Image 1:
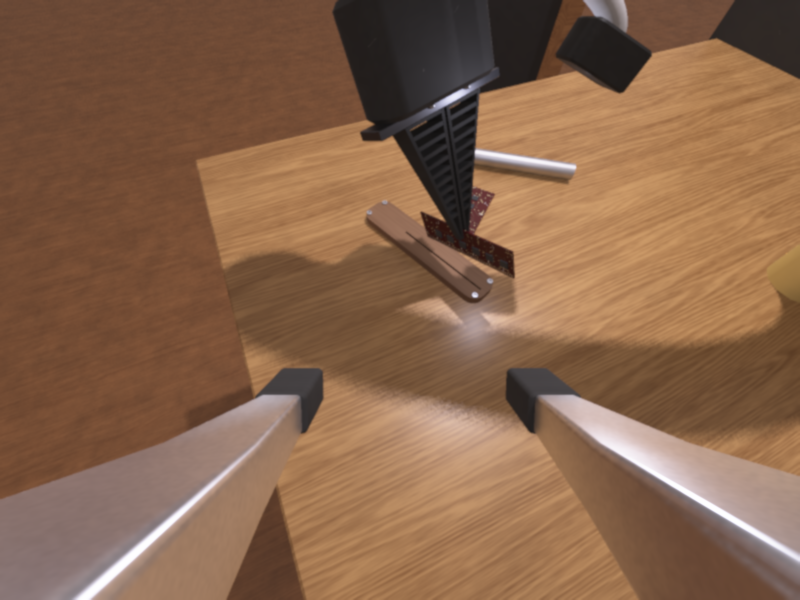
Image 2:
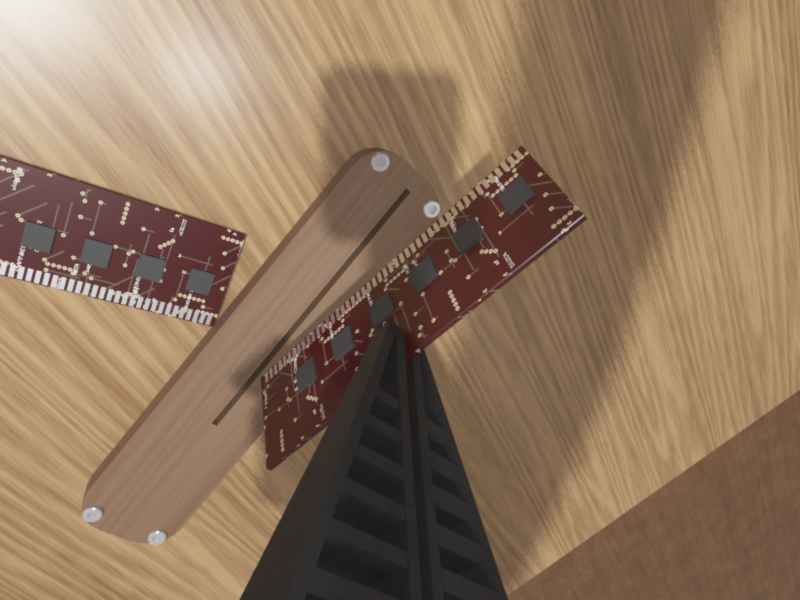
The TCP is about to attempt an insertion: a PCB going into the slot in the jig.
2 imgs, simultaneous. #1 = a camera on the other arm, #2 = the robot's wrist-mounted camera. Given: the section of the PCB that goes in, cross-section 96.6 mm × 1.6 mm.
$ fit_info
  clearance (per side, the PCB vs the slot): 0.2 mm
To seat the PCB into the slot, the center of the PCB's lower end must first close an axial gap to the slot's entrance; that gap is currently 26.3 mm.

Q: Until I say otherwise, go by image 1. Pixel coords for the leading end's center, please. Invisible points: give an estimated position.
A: (467, 255)
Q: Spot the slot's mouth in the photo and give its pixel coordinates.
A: (441, 259)
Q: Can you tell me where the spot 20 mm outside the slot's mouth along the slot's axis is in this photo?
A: (444, 245)
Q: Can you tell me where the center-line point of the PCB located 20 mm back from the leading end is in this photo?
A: (464, 239)
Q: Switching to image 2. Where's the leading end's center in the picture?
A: (379, 274)
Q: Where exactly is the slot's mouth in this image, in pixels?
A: (308, 310)
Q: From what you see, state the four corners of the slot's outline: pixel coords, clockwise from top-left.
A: (401, 193), (406, 197), (220, 421), (215, 418)
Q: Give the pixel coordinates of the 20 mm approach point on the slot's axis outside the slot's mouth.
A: (321, 337)
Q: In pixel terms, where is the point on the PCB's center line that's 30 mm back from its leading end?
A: (406, 355)
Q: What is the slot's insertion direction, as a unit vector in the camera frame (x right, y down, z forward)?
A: [-0.32, -0.37, 0.87]
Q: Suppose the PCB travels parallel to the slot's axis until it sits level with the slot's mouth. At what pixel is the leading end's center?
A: (355, 246)
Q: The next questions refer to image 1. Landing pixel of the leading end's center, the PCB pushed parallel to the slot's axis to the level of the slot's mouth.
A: (462, 273)
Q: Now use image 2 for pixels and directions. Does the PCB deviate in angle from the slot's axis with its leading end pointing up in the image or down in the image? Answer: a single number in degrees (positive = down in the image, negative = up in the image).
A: -18
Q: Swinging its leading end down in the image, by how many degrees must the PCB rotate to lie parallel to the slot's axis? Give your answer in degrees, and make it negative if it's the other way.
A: 18
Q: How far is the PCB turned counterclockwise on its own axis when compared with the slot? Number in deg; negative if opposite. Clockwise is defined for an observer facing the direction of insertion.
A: 0
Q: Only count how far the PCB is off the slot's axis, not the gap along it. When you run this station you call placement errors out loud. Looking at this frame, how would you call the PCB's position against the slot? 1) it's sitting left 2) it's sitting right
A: 2
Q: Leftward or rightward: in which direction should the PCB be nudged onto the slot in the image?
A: Leftward
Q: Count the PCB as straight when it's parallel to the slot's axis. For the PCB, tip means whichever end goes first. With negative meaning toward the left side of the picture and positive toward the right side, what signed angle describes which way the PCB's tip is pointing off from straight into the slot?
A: +4°
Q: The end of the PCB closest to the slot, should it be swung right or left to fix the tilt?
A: It should be swung left.
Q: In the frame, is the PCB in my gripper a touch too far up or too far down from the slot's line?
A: up
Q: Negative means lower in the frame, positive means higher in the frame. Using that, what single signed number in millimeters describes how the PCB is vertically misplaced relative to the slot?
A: +19.3 mm
